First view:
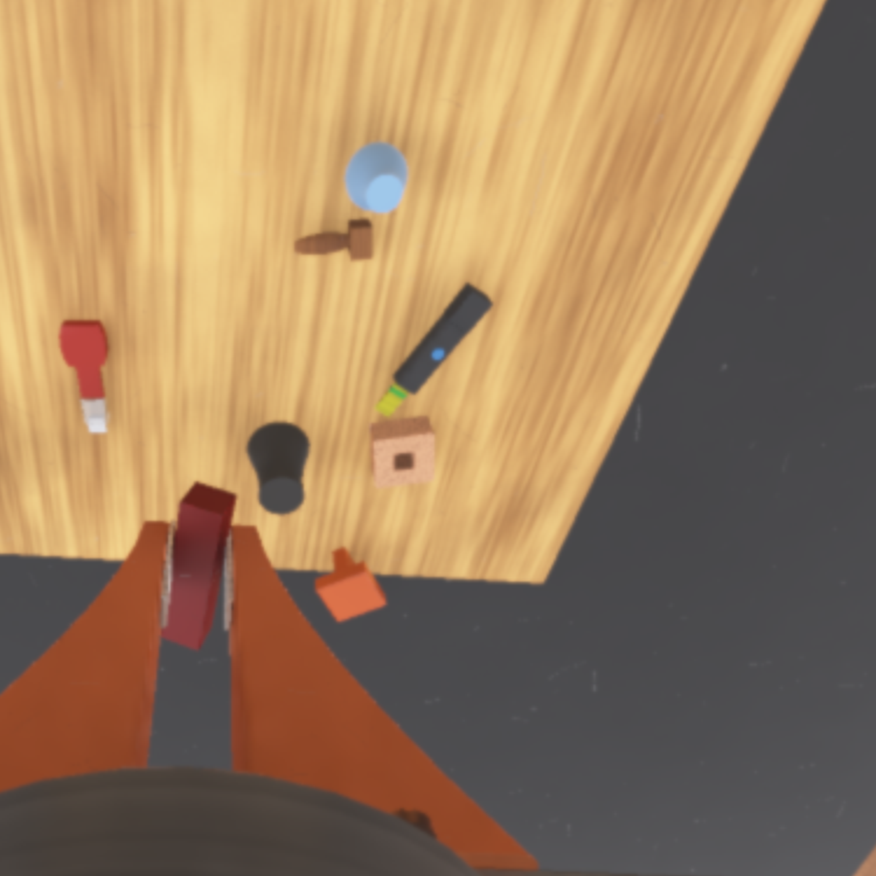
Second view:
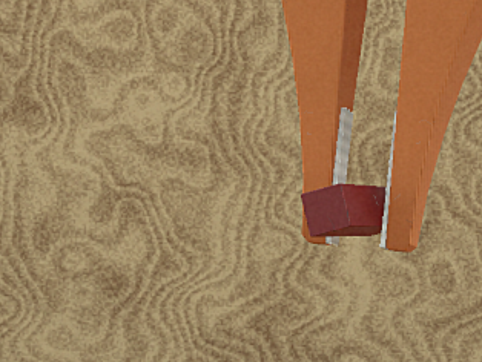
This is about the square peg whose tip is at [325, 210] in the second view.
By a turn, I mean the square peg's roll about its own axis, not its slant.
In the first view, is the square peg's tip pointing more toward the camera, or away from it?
away

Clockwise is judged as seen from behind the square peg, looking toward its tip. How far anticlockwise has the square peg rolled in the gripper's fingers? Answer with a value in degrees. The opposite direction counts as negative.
-19

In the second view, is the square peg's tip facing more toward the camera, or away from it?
toward

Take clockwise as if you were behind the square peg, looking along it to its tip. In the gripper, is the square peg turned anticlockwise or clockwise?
clockwise

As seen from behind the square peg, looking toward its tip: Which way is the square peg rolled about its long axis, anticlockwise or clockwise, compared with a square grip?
clockwise
